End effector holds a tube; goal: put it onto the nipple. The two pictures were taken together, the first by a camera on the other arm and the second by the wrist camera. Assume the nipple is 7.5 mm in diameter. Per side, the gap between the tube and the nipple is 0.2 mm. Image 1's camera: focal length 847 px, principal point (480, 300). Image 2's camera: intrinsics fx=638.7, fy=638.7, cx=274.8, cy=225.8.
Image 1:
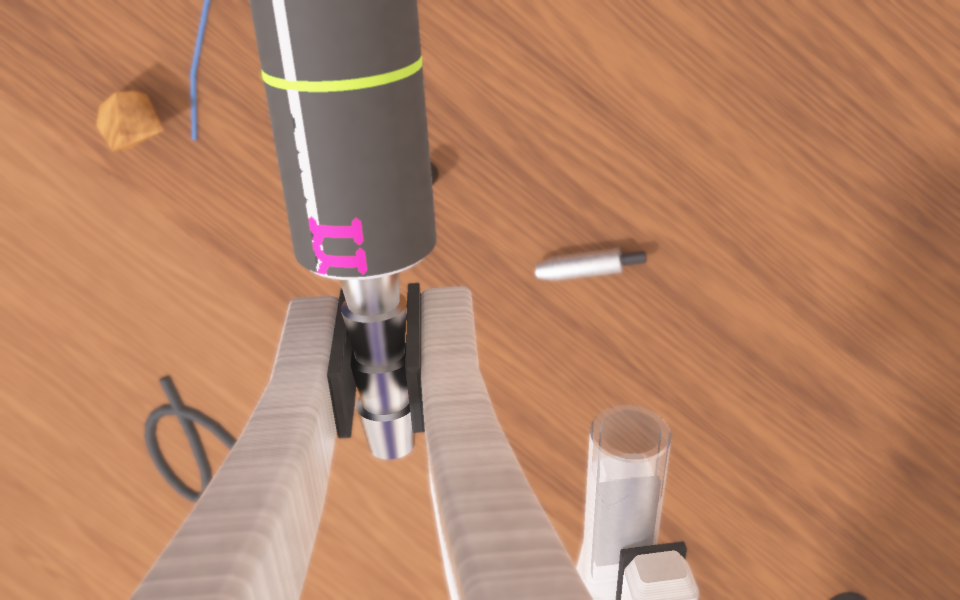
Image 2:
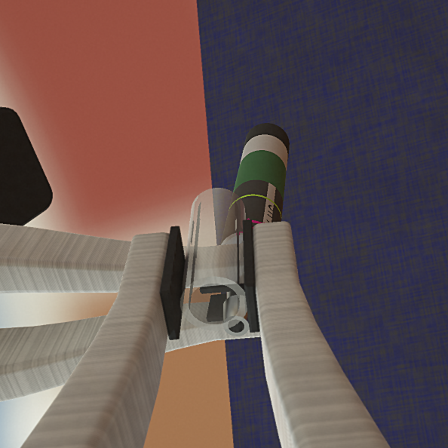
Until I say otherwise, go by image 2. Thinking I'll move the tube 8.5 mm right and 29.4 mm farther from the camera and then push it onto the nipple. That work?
Not yet. Swing the tube's back end 6° left, pivoting on its leading end. Then make that move, and guide it straight on.
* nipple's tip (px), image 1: (391, 444)
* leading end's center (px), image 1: (630, 431)
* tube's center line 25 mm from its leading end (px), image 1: (618, 552)
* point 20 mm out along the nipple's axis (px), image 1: (406, 558)
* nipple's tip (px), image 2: (236, 326)
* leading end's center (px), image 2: (218, 211)
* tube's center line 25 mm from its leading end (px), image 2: (215, 286)
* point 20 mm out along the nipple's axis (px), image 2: (224, 392)
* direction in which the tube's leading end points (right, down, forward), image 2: [-0.06, -0.50, 0.86]
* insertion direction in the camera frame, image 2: [0.06, -0.51, 0.86]
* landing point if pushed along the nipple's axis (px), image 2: (219, 205)
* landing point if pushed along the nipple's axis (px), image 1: (631, 416)
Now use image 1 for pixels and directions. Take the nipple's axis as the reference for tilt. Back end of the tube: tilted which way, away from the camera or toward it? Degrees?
Away from the camera, 7°
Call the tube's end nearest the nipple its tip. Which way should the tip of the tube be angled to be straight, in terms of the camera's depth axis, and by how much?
Away from the camera, 7°
